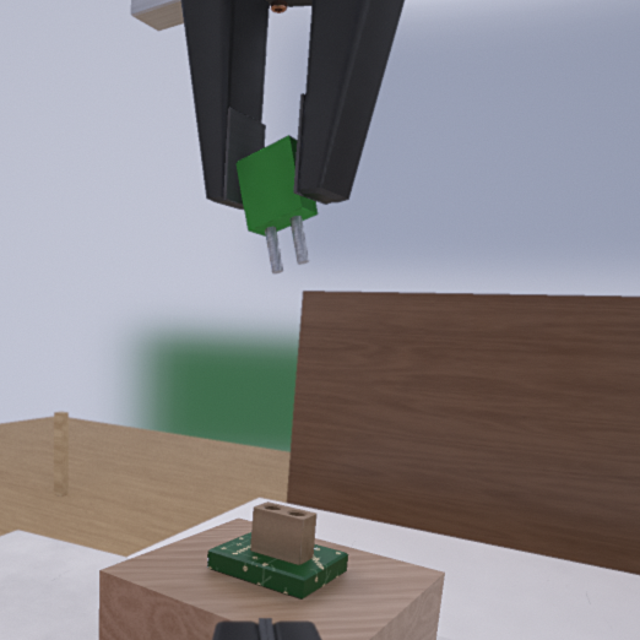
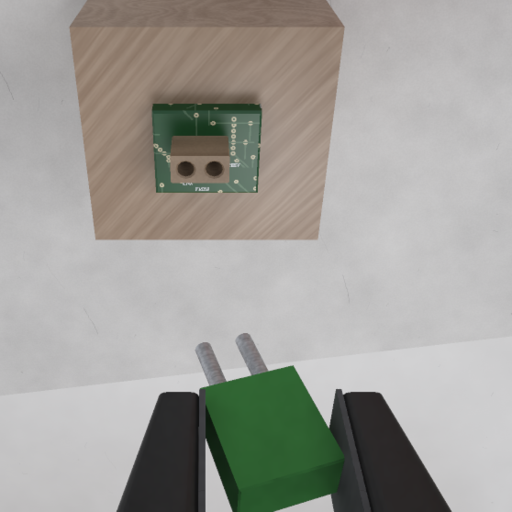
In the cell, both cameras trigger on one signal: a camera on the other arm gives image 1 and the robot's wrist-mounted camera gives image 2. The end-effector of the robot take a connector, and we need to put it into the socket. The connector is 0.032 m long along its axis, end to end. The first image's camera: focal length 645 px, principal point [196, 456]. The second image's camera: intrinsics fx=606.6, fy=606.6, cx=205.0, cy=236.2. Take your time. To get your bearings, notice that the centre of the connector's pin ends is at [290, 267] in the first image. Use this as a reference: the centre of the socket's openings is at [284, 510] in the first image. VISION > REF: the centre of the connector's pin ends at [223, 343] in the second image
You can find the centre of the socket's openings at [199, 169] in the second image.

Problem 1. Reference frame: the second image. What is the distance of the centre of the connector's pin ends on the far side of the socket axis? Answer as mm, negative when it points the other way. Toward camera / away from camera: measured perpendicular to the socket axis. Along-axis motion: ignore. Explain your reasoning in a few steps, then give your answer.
The second image: leading end at [223, 343], socket at [199, 169]
The first image: leading end at [290, 267], socket at [284, 510]
Let g be the gap along the axis, d the offset away from the second image's camera, and s the offset to the right in the second image
s ≈ 4.9 mm
In the second image it looks 32.8 mm out along the axis: 0.47 g + 0.88 d - 0.03 s = 32.8
In the first image it looks 65.4 mm out along the axis: 0.96 g + 0.25 d + 0.13 s = 65.4
Solving: g = 67.0 mm, d = 1.6 mm
=> 1.6

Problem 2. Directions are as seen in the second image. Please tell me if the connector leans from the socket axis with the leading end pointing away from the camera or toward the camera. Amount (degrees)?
toward, 3°

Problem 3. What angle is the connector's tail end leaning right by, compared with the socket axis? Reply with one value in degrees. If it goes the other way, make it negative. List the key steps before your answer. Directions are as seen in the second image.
Leading end at [223, 343]
30 mm back along its center line: [287, 482]
If it were straight, that would be at [228, 485]
The difference has a component of 60.0 px right
At about 6.64 px/mm, that's 60.0 / 6.64 = 9.0 mm
Its tail end leans asin(9.0 / 30) = 17° that way, so its leading end points left
=> 17

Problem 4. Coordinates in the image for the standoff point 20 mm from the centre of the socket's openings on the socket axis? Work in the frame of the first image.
[290, 441]

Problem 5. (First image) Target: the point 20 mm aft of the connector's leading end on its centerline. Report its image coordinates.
[277, 194]

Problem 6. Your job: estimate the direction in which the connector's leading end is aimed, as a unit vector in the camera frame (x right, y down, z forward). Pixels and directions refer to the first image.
[0.17, 0.99, -0.01]

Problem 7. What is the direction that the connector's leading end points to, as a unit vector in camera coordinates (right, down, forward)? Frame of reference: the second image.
[-0.30, -0.57, 0.76]

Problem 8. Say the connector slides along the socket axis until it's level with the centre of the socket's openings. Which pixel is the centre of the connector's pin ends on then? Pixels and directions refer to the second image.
[217, 175]

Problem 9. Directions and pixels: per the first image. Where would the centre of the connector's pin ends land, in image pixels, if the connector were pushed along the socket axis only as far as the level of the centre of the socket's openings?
[273, 505]

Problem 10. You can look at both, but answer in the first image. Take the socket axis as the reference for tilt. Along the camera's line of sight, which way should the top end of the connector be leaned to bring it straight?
Toward the camera

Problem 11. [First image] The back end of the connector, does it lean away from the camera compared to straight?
Yes
